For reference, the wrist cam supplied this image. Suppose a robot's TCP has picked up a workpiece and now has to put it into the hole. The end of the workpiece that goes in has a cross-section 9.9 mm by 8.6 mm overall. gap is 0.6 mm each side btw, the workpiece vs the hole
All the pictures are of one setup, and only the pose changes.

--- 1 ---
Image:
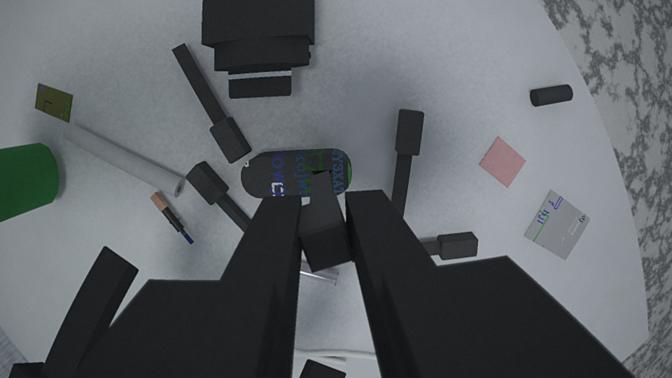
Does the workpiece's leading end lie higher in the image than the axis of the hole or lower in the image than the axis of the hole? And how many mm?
Higher, 2 mm

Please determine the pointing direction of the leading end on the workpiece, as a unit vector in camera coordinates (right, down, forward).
[-0.06, -0.26, 0.96]

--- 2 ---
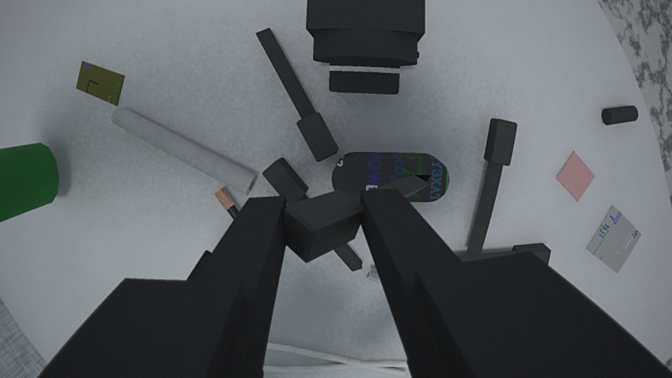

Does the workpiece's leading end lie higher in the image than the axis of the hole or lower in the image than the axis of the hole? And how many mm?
Higher, 1 mm

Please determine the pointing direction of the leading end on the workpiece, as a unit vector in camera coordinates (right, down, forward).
[0.64, -0.19, 0.75]

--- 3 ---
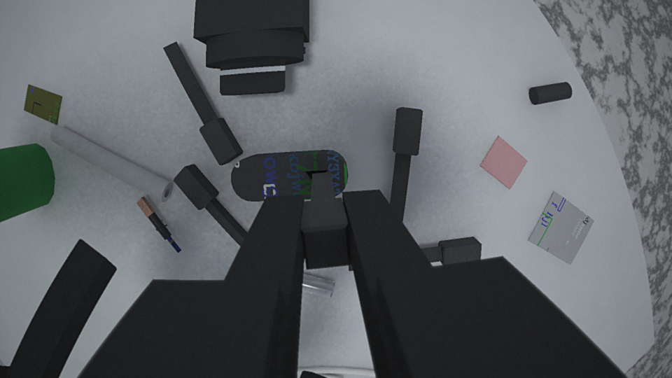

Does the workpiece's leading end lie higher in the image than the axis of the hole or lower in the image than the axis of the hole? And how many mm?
0 mm

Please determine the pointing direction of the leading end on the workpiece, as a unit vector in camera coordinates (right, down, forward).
[-0.06, -0.26, 0.96]

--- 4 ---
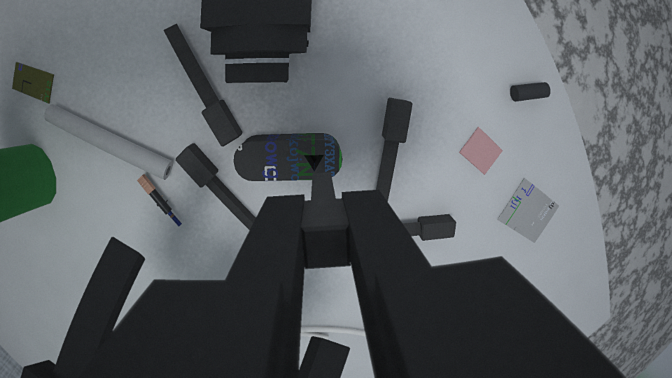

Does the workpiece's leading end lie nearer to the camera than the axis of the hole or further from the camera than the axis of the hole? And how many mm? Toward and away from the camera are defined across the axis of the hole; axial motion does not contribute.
Further, 4 mm

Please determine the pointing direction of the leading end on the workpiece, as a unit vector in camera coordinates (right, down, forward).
[-0.06, -0.26, 0.96]

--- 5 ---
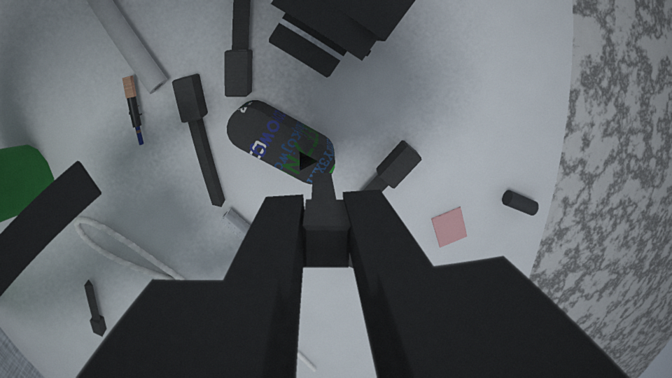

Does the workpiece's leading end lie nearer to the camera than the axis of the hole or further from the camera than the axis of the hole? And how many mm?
Further, 5 mm

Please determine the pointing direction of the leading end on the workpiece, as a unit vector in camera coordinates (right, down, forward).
[-0.06, -0.26, 0.96]
